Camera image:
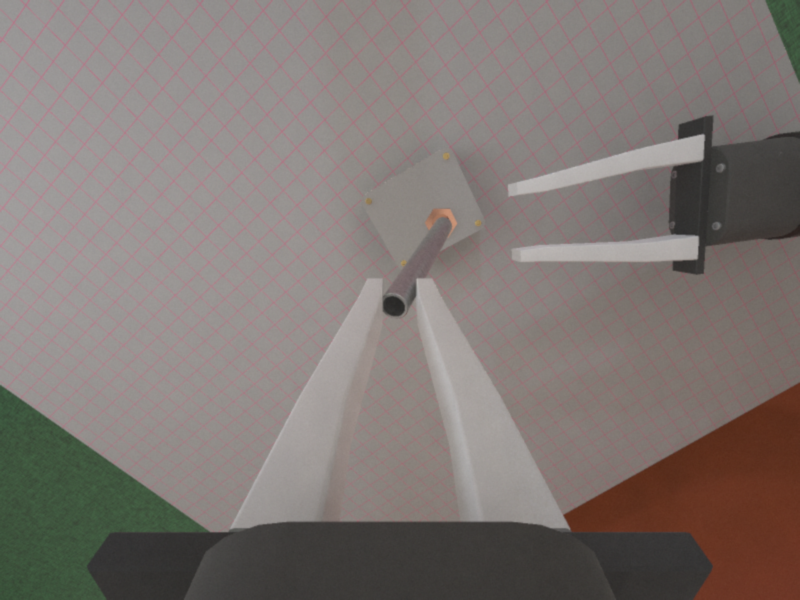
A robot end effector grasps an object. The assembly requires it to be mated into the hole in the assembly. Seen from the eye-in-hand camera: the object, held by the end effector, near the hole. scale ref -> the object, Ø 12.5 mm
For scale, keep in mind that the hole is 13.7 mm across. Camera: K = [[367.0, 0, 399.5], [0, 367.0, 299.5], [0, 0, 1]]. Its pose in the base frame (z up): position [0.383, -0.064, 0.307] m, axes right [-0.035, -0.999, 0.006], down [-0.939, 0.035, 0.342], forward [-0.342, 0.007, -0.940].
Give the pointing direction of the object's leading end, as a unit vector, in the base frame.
[0.14, -0.29, -0.94]

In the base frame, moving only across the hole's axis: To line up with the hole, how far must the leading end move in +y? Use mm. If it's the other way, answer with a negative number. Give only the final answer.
-1.9

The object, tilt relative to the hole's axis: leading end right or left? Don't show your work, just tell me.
right

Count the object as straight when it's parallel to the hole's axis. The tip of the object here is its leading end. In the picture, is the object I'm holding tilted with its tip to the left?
No

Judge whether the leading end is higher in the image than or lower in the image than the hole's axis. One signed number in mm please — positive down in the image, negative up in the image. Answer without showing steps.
-2.2

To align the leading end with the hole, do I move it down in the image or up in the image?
down

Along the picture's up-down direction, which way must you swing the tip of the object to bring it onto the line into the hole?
Downward

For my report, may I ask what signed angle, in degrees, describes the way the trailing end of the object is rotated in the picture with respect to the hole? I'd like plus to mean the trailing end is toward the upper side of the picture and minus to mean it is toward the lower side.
-9°

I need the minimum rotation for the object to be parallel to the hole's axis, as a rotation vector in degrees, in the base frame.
[17, 8, 0]

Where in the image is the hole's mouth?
x=441, y=223

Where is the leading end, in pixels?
x=443, y=226

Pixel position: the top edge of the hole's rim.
x=441, y=214

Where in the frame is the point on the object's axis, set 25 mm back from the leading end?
x=435, y=238

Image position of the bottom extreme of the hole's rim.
x=440, y=232

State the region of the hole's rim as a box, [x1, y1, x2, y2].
[432, 214, 450, 232]

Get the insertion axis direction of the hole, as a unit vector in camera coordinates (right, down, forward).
[-0.01, -0.34, 0.94]

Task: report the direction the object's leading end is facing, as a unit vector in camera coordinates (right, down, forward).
[0.28, -0.47, 0.84]

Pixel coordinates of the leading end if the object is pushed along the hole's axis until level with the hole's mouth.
x=438, y=220

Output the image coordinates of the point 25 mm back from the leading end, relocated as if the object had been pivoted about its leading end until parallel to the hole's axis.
x=447, y=232
